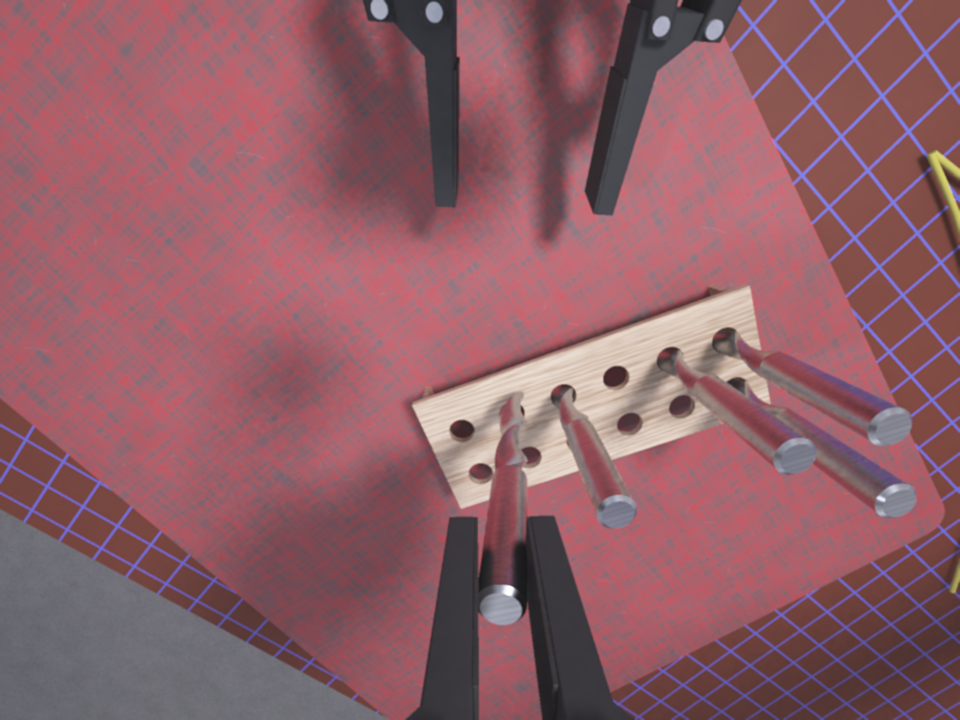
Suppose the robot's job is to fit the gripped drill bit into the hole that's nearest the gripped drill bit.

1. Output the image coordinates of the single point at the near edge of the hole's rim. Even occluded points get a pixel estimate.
[509, 402]

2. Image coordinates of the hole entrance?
[512, 413]

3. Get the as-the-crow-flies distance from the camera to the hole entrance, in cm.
21.4 cm

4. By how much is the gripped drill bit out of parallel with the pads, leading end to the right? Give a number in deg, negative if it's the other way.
6.2

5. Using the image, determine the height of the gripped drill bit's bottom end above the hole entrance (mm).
2 mm

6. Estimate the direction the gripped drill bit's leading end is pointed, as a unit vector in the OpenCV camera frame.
[0.09, -0.33, 0.94]

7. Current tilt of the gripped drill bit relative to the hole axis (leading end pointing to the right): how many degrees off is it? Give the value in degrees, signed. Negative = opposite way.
6.2

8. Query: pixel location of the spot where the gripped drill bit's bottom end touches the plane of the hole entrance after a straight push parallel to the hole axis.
[514, 399]

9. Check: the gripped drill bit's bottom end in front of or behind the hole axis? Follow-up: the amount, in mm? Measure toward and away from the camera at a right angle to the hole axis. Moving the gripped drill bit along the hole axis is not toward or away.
In front, 7 mm

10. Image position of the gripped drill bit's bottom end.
[514, 400]

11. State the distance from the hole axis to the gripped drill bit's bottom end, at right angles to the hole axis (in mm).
8 mm
